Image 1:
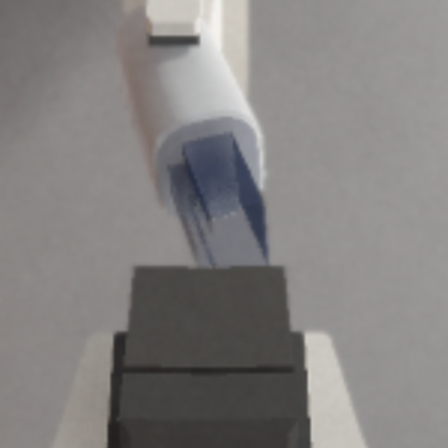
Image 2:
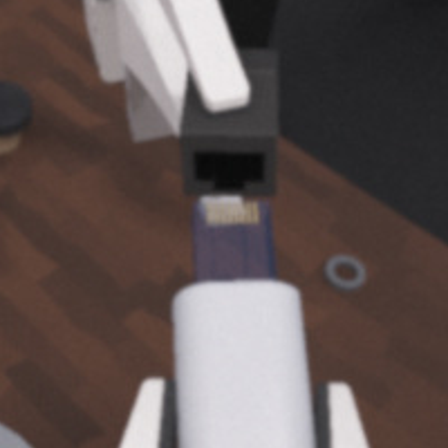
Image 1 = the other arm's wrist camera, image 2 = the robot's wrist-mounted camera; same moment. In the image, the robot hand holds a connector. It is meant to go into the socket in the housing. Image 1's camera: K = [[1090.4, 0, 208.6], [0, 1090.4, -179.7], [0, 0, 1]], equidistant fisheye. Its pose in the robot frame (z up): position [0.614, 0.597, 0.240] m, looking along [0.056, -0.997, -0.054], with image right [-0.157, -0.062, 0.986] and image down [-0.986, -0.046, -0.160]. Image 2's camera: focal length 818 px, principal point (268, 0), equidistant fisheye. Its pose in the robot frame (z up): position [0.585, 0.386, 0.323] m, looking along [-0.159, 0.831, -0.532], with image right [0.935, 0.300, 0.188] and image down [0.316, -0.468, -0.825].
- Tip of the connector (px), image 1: (241, 245)
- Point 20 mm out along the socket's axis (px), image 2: (224, 258)
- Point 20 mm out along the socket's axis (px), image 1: (209, 217)
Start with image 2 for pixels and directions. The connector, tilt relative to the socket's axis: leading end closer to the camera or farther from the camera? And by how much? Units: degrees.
Closer, 14 degrees
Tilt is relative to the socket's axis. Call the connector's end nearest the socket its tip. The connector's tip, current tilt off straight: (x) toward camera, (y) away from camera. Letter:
x
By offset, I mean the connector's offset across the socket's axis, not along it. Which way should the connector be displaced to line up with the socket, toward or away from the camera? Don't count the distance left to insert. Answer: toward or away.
away
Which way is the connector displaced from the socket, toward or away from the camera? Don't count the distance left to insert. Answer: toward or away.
toward
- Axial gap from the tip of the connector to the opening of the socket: 13.3 mm
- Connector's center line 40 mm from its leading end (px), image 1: (168, 70)
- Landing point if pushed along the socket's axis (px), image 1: (244, 317)
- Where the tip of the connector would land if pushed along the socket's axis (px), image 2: (232, 151)
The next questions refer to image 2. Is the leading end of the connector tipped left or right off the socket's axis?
Left
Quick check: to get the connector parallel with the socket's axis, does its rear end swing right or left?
Left
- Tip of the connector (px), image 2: (229, 209)
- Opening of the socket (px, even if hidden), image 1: (209, 321)
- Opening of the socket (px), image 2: (228, 167)
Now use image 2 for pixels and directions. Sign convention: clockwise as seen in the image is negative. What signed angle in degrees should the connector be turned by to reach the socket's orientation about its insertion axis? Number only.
6
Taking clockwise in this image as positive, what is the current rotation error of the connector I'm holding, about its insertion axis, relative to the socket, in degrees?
+6°
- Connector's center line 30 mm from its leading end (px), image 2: (242, 396)
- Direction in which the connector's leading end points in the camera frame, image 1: [0.25, 0.33, -0.91]
